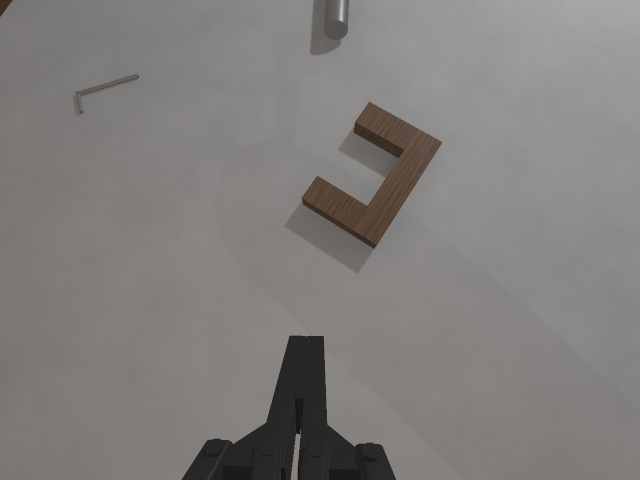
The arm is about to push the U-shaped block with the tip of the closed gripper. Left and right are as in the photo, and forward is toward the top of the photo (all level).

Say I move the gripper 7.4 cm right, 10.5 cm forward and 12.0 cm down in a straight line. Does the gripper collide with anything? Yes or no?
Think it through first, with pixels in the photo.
Path of the gripper's tip: (306, 351) to (401, 209)
Height above the table: 15.2 cm to 3.2 cm
Nothing is in the way.
Answer: No
